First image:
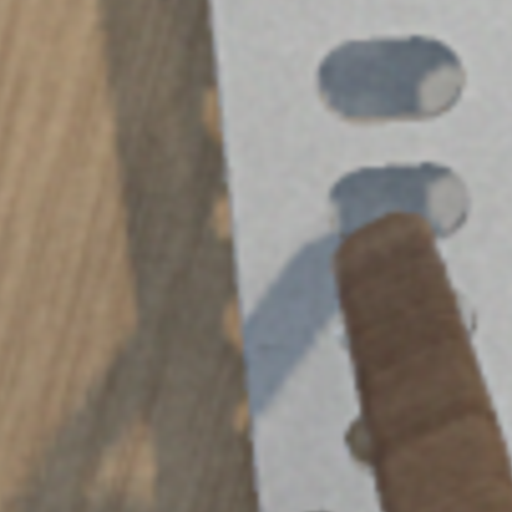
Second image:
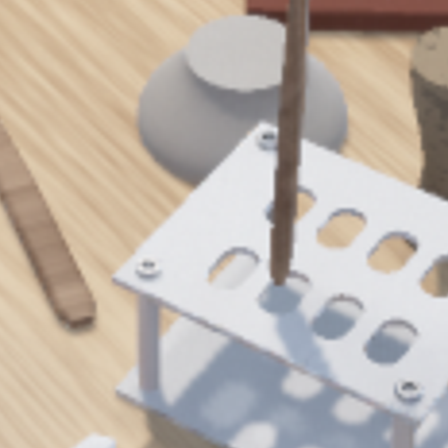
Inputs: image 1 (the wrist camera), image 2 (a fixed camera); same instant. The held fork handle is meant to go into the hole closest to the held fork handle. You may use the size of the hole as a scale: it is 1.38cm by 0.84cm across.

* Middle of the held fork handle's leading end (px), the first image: [378, 232]
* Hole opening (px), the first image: [398, 205]
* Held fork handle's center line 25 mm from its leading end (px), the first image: [407, 341]
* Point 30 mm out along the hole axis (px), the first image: [413, 339]
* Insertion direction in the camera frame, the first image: [-0.19, -0.33, 0.93]
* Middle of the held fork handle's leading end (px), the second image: [280, 276]
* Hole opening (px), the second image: [284, 292]
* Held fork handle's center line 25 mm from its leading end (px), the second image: [286, 181]
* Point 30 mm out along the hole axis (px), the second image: [290, 185]
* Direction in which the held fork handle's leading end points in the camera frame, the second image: [-0.01, 0.72, 0.70]
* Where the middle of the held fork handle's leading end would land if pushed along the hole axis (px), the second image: [279, 298]
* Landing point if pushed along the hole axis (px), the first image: [376, 207]
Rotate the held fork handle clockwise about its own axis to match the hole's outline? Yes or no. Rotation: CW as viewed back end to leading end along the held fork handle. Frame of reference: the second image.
Yes
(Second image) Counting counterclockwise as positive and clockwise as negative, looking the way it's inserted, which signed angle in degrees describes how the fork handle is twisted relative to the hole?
23°
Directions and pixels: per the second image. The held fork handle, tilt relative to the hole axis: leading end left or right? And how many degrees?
Left, 1°
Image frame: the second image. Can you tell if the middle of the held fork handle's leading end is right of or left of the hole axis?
Left
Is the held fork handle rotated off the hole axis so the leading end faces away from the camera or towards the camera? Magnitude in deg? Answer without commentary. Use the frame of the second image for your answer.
Towards, 4°
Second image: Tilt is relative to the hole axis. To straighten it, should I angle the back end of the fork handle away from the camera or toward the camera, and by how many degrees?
Toward the camera, 4 degrees
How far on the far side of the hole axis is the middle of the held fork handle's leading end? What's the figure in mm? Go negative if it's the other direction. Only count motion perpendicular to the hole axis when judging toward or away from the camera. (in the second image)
-1.8
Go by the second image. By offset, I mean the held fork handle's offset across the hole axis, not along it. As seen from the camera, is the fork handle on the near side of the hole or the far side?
near
